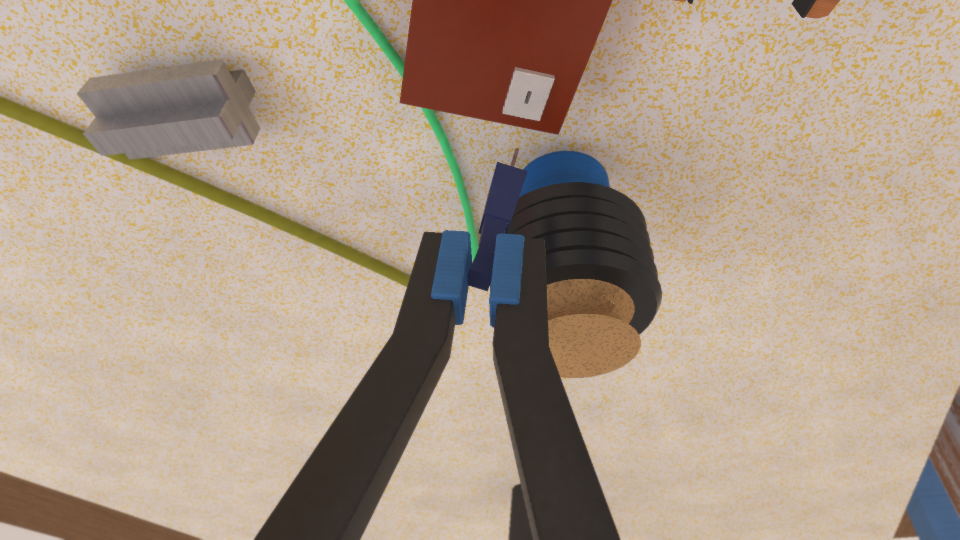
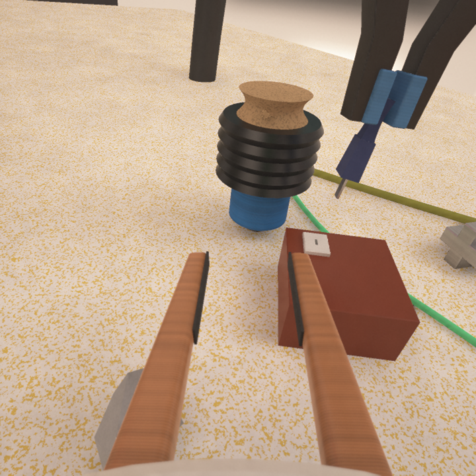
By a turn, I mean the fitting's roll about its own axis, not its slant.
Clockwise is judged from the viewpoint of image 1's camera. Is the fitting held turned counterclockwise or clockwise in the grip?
Clockwise

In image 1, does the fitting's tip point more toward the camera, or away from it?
Away

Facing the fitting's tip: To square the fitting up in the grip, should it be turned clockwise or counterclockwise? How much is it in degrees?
Clockwise, 12°
